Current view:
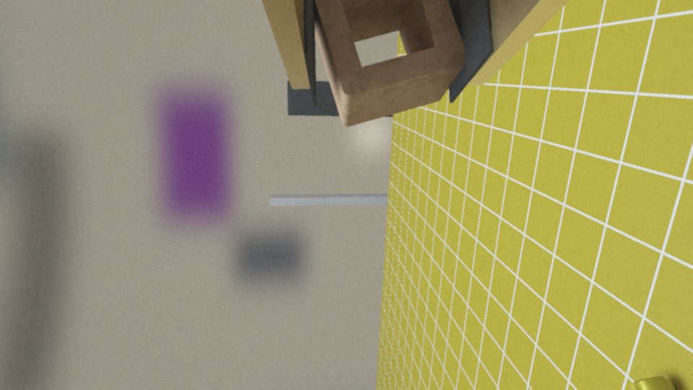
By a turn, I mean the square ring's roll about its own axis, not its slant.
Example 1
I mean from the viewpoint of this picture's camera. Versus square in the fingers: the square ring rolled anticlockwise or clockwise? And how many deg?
Anticlockwise, 15 degrees

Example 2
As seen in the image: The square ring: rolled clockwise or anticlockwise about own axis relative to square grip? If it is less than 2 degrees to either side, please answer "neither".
Anticlockwise

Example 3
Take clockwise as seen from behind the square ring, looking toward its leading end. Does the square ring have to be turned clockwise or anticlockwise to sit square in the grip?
Clockwise
